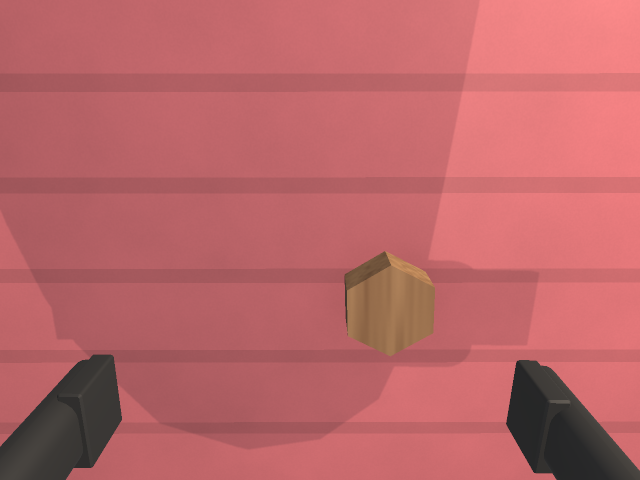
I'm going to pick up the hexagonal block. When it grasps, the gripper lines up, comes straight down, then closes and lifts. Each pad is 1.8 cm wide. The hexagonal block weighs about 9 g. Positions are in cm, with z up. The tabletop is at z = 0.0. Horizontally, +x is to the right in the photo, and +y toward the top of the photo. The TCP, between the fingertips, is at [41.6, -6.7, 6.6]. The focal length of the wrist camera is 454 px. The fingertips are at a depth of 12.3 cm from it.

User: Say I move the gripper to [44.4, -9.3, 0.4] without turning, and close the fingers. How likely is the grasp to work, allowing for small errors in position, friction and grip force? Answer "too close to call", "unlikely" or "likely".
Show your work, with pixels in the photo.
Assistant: Open fingertips: [258, 349] and [511, 352]
Their height above the table: 0.4 cm
Way in: clear.
The fingers overlap it by 1.3 cm from their tips.
They only catch its edge, so the first finger pushes it aside.
Answer: unlikely
